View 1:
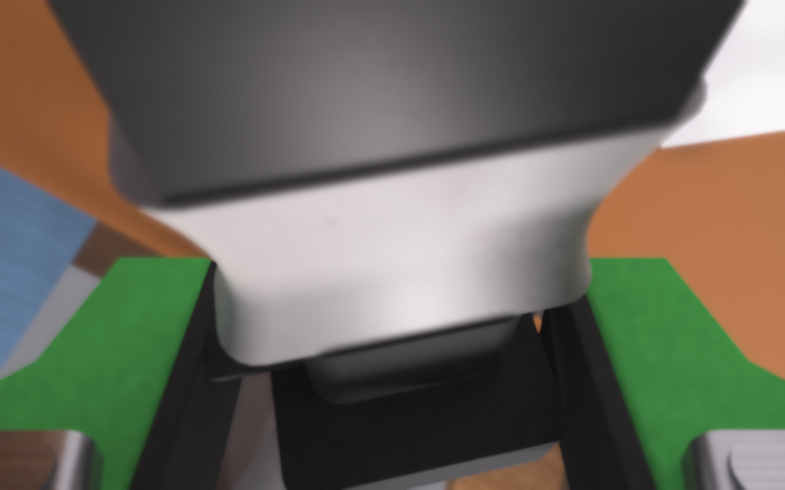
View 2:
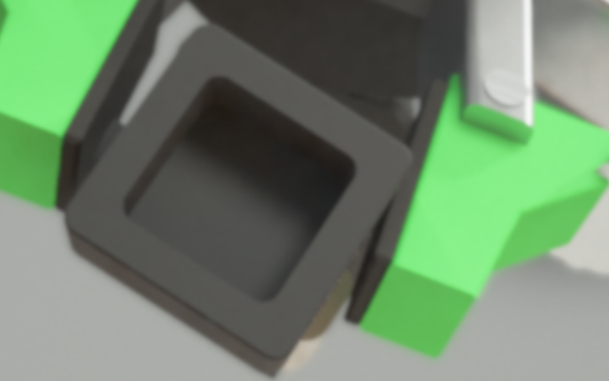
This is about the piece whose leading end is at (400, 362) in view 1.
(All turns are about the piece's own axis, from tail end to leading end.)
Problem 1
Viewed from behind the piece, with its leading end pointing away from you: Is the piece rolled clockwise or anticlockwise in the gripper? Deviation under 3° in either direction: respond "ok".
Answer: anticlockwise
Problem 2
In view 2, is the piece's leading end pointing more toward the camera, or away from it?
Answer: toward
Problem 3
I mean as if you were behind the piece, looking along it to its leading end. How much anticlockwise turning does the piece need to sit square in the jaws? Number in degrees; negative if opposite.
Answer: -11.9
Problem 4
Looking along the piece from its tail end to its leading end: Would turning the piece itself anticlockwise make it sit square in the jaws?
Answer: no
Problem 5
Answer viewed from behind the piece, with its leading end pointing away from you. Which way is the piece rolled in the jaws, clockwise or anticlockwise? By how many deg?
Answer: anticlockwise, 11.9°
